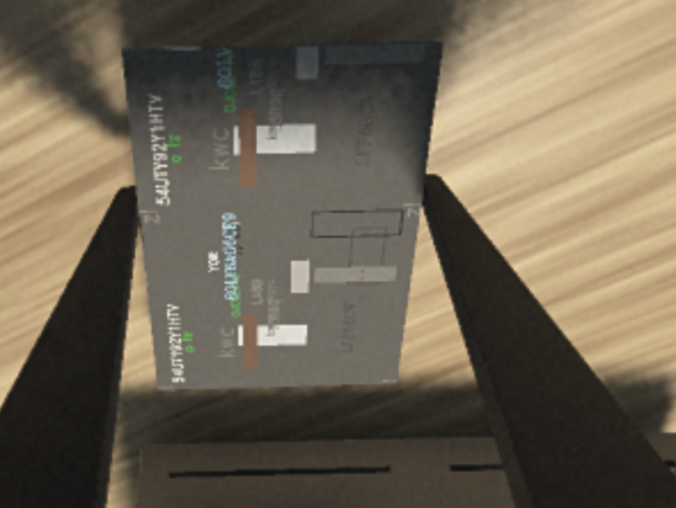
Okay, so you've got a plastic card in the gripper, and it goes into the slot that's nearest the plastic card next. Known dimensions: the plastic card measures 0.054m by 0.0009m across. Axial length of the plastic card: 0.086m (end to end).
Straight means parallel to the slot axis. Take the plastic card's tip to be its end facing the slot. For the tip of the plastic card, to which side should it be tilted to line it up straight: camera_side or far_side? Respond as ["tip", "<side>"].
["tip", "camera_side"]
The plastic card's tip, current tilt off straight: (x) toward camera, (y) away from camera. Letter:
y
